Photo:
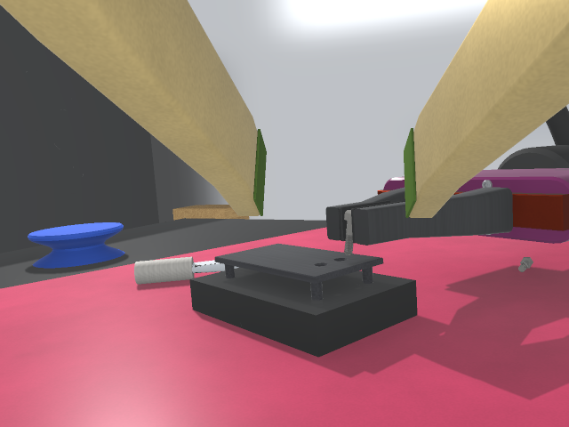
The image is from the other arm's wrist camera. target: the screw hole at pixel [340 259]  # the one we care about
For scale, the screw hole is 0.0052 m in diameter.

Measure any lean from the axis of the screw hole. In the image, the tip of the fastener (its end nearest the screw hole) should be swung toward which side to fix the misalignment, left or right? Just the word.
right

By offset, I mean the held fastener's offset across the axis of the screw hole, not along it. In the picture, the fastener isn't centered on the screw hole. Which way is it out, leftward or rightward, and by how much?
Rightward, 3.8 mm
